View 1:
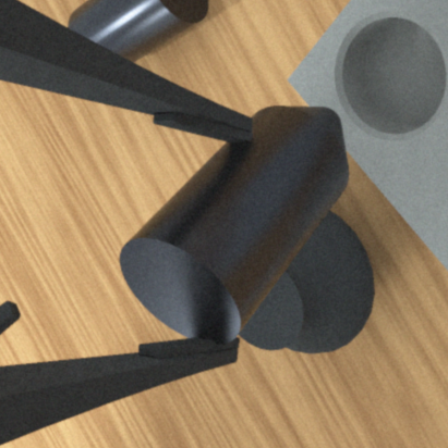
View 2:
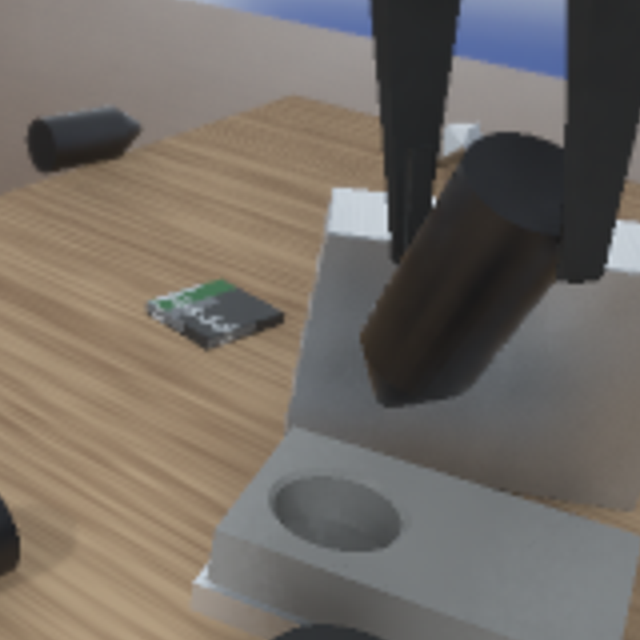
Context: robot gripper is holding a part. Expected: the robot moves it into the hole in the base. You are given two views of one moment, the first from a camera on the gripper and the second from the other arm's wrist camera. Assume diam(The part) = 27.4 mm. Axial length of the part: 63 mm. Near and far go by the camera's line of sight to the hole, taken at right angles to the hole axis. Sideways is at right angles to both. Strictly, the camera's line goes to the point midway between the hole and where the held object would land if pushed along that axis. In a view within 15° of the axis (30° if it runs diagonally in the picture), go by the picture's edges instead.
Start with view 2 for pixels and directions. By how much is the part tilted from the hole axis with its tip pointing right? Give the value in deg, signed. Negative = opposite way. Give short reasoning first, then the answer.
Tip at x=388, y=395
50 mm back along its center line: x=498, y=237
If it were straight, that would be at x=447, y=185
The difference has a component of 61.2 px right
At about 5.31 px/mm, that's 61.2 / 5.31 = 11.5 mm
Its back end leans asin(11.5 / 50) = 13° that way, so its tip points left
Final answer: -13
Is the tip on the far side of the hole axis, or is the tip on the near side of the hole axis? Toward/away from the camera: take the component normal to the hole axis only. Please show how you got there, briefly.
View 2: tip at x=388, y=395, hole at x=338, y=507
View 1: tip at x=327, y=120, hole at x=389, y=77
Let g be the gap along the axis, d the offset away from view 2's camera, and s the offset to the right in view 2
s ≈ 4.6 mm
In view 2 it looks 28.4 mm out along the axis: 0.82 g + 0.57 d - 0.01 s = 28.4
In view 1 it looks 17.1 mm out along the axis: 0.45 g - 0.69 d - 0.57 s = 17.1
Solving: g = 37.5 mm, d = -4.1 mm
Final answer: Near side
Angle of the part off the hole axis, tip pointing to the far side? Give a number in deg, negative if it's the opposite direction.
17
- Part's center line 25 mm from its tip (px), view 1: x=277, y=178
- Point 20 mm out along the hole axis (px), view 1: x=356, y=86
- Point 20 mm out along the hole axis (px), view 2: x=355, y=444
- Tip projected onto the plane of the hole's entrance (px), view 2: x=353, y=520
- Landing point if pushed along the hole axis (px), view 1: x=393, y=99
